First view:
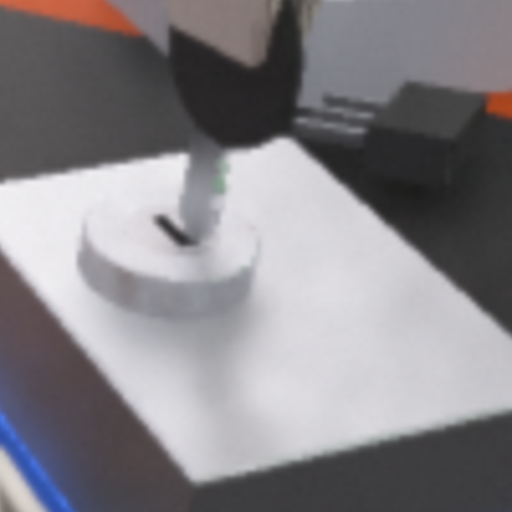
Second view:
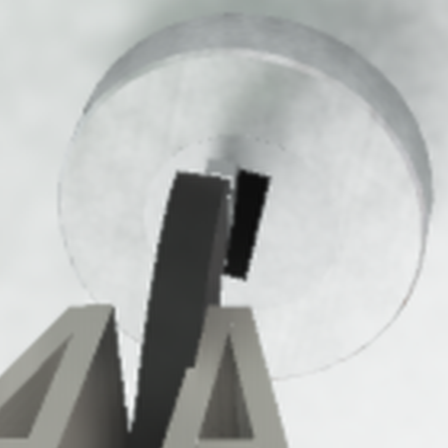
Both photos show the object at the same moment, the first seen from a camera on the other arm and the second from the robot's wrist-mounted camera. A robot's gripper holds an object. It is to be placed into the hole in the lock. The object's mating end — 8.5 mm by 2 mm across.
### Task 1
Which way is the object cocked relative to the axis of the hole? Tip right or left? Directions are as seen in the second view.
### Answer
left

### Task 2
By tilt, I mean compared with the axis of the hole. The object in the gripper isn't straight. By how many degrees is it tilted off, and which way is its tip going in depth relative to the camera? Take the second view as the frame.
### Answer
2.2°, tip away from the camera

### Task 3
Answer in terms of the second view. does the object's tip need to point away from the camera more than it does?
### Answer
no

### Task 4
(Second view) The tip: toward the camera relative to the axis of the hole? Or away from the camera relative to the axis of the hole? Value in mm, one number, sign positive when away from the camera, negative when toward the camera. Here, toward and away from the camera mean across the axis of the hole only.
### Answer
-3.5

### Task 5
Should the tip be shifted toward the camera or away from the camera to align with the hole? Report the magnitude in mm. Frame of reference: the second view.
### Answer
away, 3.5 mm

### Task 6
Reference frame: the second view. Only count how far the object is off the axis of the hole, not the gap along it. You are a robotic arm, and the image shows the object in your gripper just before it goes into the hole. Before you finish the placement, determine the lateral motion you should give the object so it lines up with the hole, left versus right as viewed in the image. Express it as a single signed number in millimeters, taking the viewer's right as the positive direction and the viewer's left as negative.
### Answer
+2.3 mm

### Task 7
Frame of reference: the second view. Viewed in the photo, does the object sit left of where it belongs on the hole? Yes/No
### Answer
Yes

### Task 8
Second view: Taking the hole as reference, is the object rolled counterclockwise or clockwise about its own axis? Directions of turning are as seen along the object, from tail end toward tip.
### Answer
counterclockwise

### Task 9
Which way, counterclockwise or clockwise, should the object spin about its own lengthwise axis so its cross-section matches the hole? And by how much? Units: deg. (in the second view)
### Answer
clockwise, 6.3°

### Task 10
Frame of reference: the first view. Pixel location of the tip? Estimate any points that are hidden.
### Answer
(196, 239)

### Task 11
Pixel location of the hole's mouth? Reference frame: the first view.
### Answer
(172, 231)

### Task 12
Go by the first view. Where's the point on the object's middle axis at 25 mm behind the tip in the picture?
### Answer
(225, 93)

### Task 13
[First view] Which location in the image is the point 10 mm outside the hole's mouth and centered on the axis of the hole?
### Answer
(184, 173)

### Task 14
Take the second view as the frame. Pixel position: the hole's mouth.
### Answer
(242, 225)

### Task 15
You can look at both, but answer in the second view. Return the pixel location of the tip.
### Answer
(223, 177)

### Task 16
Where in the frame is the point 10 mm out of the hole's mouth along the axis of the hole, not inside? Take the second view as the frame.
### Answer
(223, 290)

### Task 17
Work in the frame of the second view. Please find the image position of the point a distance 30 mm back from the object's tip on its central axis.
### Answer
(178, 381)

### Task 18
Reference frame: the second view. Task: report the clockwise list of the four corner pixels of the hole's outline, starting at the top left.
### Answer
(237, 167), (271, 176), (246, 281), (213, 272)

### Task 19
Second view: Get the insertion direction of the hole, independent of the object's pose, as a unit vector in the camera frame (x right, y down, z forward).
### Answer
[0.01, -0.57, 0.82]

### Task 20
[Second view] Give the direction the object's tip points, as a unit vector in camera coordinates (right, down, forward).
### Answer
[-0.04, -0.55, 0.83]

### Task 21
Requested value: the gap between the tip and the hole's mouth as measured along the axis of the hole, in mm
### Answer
0.2 mm

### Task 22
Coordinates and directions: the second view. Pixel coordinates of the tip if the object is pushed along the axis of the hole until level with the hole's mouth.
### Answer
(223, 175)

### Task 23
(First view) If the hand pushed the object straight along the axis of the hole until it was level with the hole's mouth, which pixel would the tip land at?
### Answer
(195, 241)
